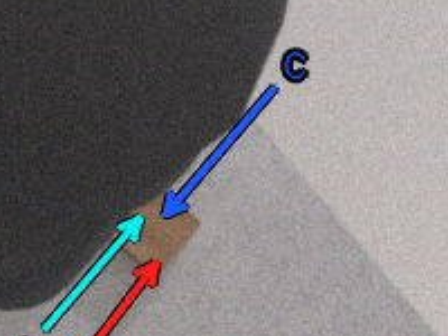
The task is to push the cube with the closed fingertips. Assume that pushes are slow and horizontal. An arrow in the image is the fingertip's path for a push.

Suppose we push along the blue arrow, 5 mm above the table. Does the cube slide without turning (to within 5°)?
Yes.
